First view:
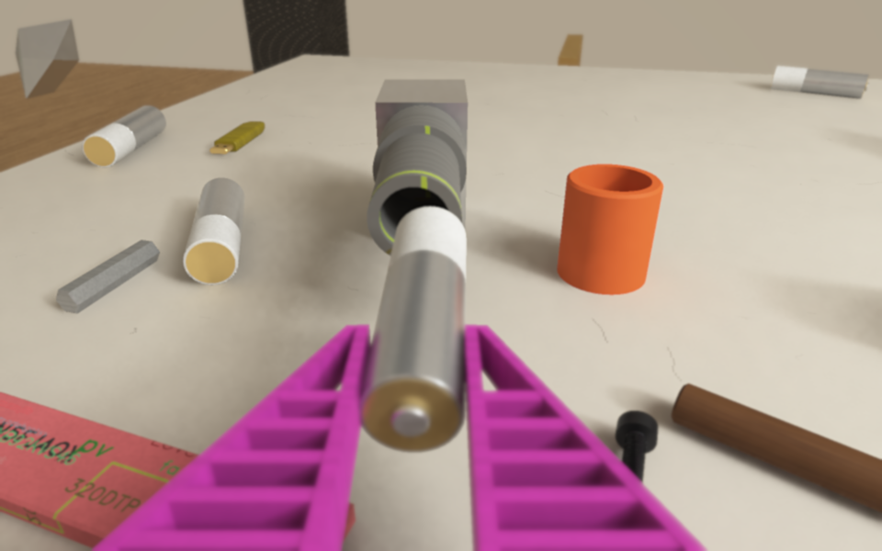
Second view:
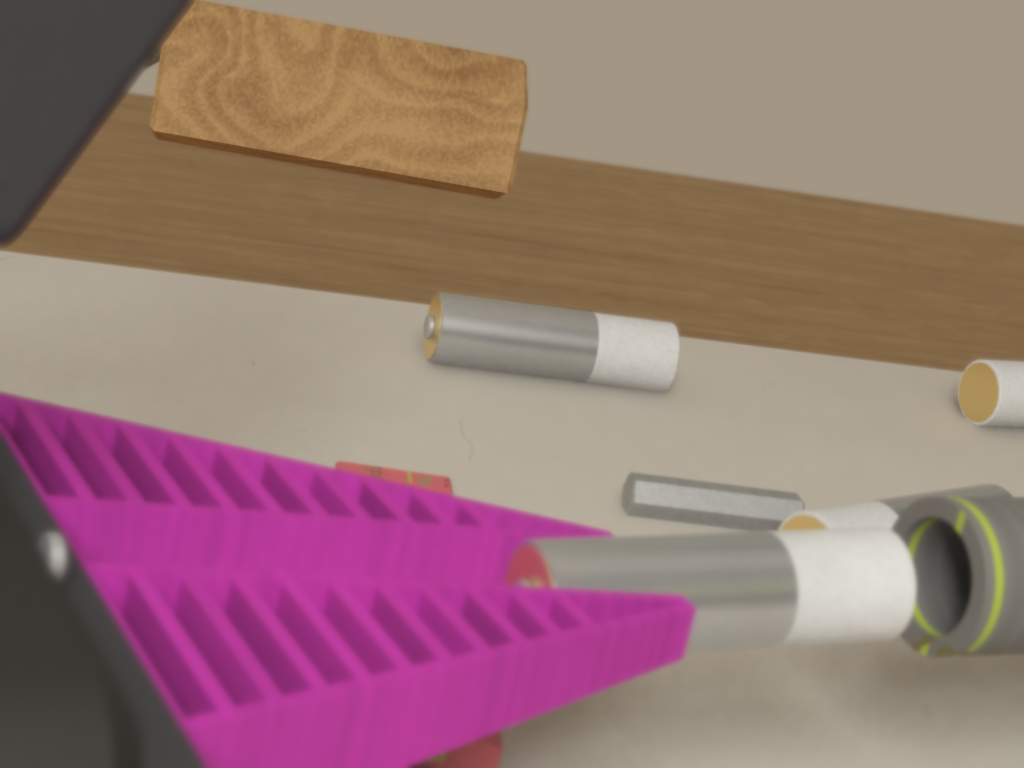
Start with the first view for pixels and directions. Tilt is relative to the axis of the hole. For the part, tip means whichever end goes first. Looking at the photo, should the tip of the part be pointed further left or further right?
It should be pointed further left.

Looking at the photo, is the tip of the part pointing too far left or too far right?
It's pointing too far right.

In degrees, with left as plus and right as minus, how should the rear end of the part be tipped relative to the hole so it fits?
-1.7°

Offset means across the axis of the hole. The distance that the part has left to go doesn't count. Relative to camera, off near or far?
Near

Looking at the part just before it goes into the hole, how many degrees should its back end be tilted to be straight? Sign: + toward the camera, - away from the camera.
+2.7°

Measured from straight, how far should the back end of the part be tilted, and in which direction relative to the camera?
2.7°, toward the camera

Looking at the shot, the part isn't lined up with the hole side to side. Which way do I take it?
Left

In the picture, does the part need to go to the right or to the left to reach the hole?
It needs to go to the left.
